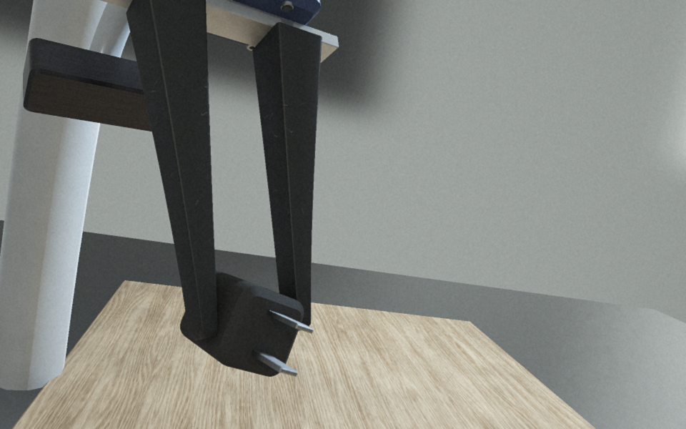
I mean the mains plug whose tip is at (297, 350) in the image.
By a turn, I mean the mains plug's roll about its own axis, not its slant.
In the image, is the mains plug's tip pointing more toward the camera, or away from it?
toward
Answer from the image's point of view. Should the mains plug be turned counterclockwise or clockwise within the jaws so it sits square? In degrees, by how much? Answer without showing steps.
19 degrees counterclockwise
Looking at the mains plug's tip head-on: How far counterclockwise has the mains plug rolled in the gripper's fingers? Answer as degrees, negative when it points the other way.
-19
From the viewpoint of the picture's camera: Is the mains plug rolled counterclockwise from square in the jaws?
no
